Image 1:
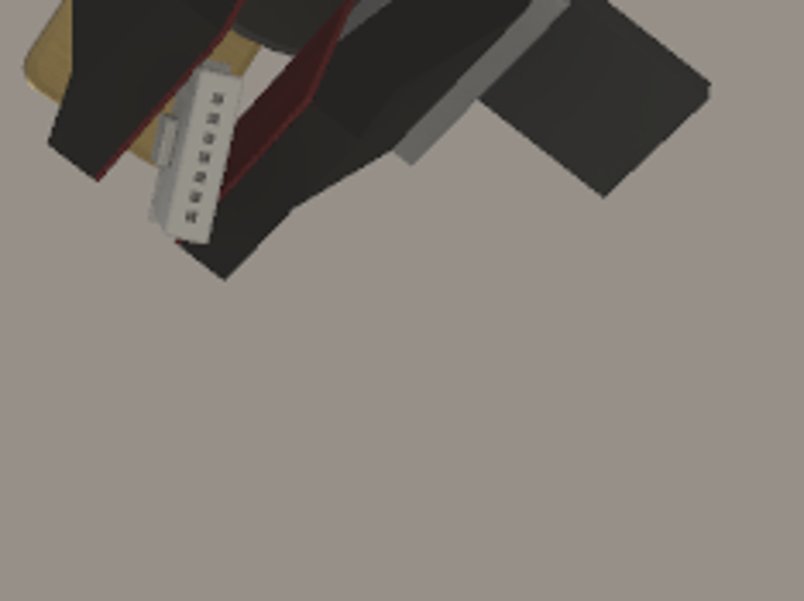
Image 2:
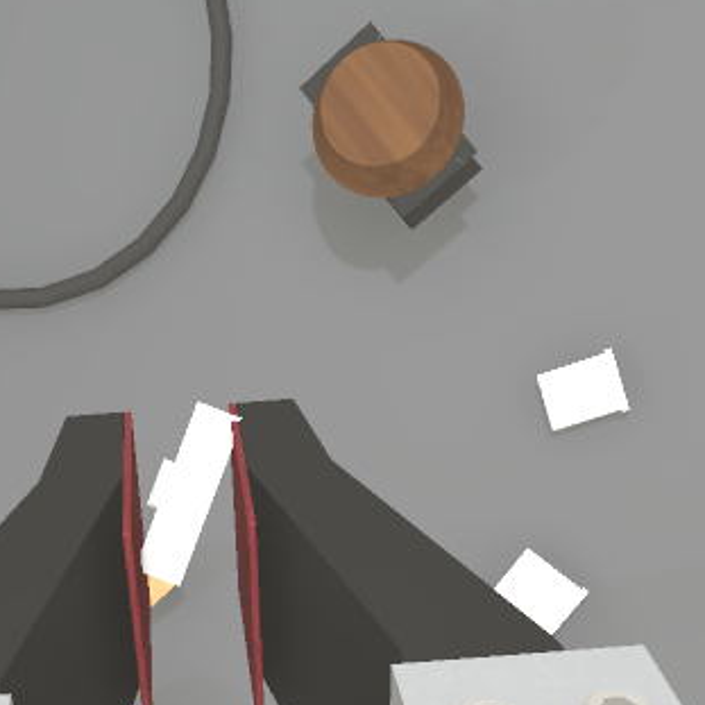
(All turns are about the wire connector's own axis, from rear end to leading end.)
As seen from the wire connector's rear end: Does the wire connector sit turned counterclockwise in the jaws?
no
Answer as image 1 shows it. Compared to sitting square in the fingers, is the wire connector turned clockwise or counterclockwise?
counterclockwise
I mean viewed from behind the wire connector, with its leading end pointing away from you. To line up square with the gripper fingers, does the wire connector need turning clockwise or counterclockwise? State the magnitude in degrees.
counterclockwise, 25.3 degrees
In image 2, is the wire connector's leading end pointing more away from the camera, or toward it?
away
